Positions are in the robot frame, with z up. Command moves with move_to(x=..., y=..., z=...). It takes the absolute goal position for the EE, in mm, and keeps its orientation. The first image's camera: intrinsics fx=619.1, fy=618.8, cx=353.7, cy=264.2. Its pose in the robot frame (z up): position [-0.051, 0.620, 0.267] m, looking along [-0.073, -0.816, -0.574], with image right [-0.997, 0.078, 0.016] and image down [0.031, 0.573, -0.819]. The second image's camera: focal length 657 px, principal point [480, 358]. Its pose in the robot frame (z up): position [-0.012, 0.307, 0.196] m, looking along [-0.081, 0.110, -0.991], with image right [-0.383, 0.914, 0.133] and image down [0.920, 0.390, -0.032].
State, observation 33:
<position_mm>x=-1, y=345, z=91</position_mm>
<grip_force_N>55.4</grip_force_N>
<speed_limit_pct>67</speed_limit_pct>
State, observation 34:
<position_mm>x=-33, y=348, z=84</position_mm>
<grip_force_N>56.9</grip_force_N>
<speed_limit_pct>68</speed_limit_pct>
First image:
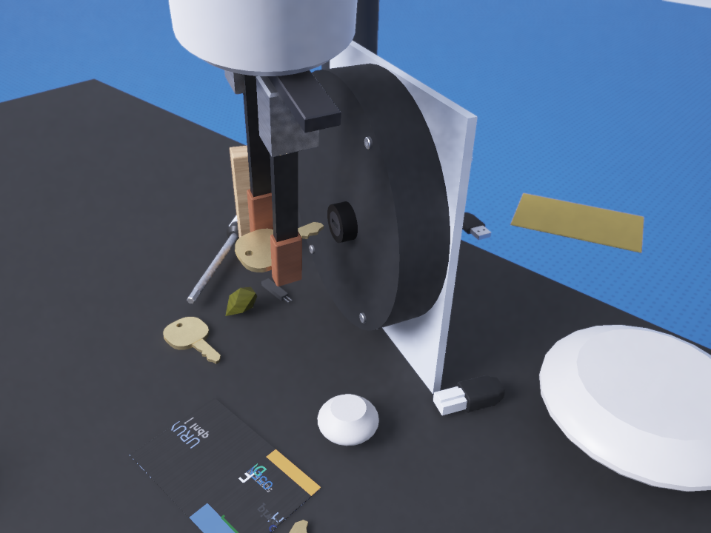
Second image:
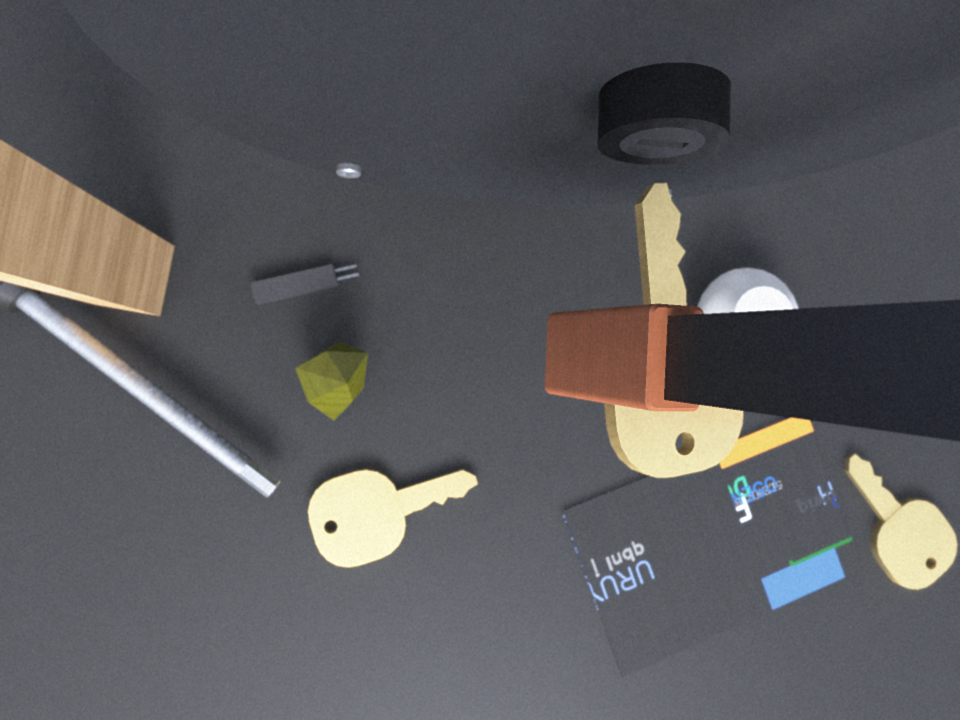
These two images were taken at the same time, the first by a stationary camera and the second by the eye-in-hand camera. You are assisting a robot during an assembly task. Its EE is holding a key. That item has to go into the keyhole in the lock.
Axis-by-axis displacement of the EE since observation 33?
x=-32, y=3, z=-7

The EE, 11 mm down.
move_to(x=-33, y=348, z=73)

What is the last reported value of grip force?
56.9 N
